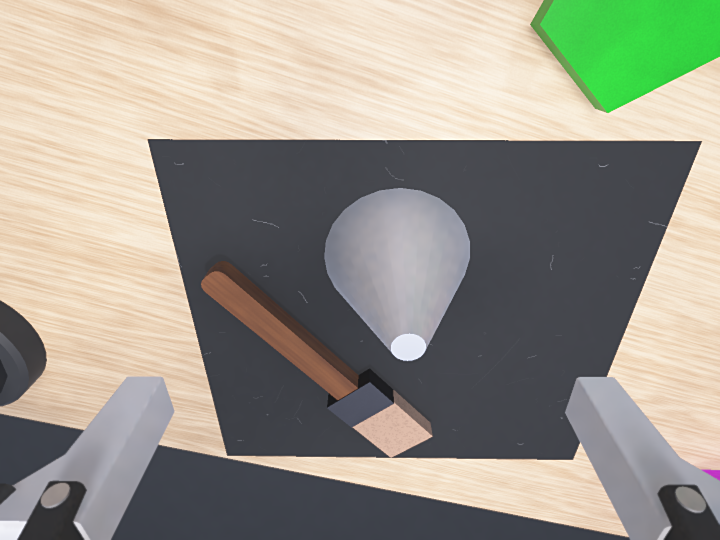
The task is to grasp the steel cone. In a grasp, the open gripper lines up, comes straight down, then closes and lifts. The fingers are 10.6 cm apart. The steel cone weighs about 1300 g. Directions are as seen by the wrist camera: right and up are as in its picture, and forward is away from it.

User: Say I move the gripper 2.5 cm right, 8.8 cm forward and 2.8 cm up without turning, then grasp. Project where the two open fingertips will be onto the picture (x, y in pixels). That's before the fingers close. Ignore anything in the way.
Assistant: [306, 282] and [530, 281]

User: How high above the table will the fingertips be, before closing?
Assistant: 4.4 cm

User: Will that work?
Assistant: No
